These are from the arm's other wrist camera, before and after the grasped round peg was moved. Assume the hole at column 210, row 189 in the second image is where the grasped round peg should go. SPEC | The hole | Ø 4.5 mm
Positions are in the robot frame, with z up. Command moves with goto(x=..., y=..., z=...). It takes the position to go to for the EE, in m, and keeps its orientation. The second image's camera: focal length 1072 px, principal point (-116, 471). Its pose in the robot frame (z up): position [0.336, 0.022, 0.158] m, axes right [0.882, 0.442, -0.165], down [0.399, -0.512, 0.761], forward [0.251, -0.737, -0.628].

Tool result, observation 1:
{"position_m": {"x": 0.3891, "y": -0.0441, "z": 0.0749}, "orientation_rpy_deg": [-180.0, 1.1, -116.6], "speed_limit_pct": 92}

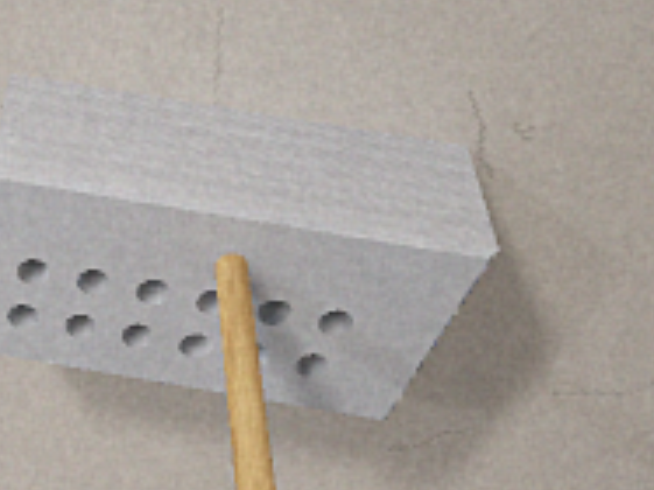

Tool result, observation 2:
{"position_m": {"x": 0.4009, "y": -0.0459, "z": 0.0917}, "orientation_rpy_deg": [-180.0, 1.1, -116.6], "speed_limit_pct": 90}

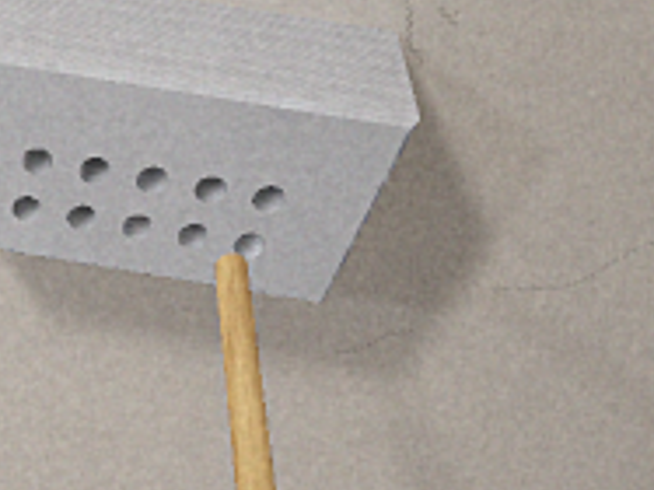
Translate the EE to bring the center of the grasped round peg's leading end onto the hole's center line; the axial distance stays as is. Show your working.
Now at {"x": 0.4009, "y": -0.0459, "z": 0.0917}
Move by {"x": -0.0018, "y": -0.0013, "z": 0.0000}
x: 0.4009 - 0.0018 = 0.3991
y: -0.0459 - 0.0013 = -0.0472
z: 0.0917 + 0.0000 = 0.0917
=> goto(x=0.3991, y=-0.0472, z=0.0917)
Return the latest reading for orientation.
[-180.0, 1.1, -116.6]
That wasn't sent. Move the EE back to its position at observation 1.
goto(x=0.3891, y=-0.0441, z=0.0749)
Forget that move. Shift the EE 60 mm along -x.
goto(x=0.3409, y=-0.0459, z=0.0917)
